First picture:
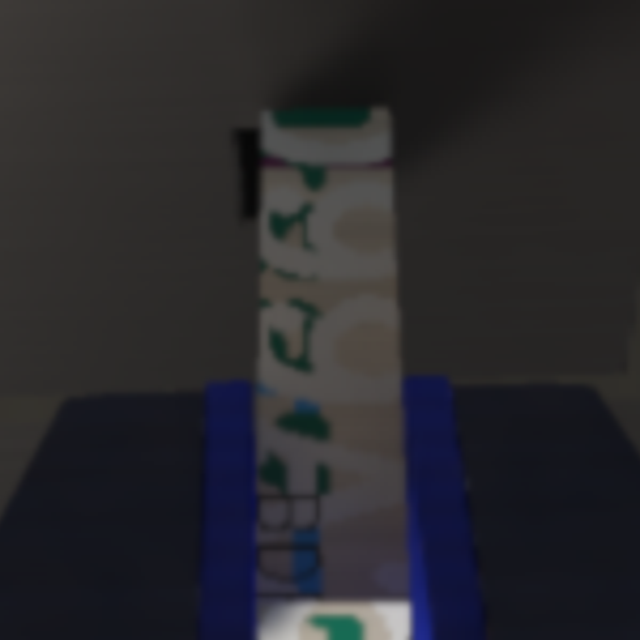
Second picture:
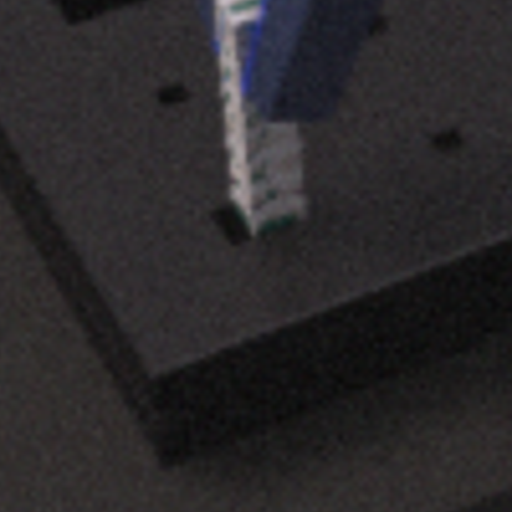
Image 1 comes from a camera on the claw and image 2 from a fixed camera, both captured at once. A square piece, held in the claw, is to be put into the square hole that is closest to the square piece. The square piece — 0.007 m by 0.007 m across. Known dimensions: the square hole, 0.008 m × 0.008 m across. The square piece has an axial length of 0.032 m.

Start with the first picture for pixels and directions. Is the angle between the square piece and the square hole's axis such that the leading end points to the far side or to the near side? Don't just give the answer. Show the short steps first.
If it were straight, the square piece would be seen about 48° from end-on
It's seen about 46° from end-on
Its back end leans 48 - 46 = 2° to the near side, so its leading end points to the far side
Answer: Far side
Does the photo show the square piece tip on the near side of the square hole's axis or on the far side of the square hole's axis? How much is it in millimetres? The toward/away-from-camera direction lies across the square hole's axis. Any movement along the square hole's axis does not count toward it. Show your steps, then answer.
The first picture: leading end at (325, 153), square hole at (309, 176)
The second picture: leading end at (270, 210), square hole at (250, 215)
Let g be the gap along the axis, d the offset away from the first picture's camera, and s the offset to the right in the first picture
s ≈ 1.0 mm
In the first picture it looks -1.3 mm out along the axis: 0.75 g + 0.66 d = -1.3
In the second picture it looks 2.5 mm across the axis (right is positive): -0.96 d + 0.29 s = 2.5
Solving: g = 0.3 mm, d = -2.3 mm
Answer: 2.3 mm to the near side
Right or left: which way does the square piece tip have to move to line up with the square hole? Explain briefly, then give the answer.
Leading end at (325, 153), square hole at (309, 176)
Gap along the axis ≈ 0.4 mm
Pushed straight in, it lands at (325, 148)
Its miss has a component of 17.3 px right
Scale that way ≈ 17.35 px/mm
Offset = 17.3 / 17.35 = 1.0 mm
Answer: Left
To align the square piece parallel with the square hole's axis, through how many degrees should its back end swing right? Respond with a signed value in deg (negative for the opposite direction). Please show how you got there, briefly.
Leading end at (325, 153)
30 mm back along its center line: (332, 609)
If it were straight, that would be at (346, 622)
The difference has a component of 13.9 px left
At about 21.05 px/mm, that's 13.9 / 21.05 = 0.7 mm
Its back end leans asin(0.7 / 30) = 1° that way, so its leading end points right
Answer: 1
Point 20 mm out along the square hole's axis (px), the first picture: (320, 466)
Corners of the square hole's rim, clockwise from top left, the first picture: (236, 133), (378, 126), (378, 218), (244, 223)
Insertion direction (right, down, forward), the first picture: [-0.01, -0.80, 0.60]
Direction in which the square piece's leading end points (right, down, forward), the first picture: [0.02, -0.78, 0.63]
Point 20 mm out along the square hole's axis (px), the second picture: (232, 88)
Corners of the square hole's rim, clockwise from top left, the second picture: (209, 208), (267, 186), (291, 222), (232, 244)
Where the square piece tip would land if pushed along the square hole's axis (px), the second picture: (270, 213)
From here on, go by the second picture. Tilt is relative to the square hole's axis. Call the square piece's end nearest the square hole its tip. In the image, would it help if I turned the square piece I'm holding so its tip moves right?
Yes
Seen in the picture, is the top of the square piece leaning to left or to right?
right
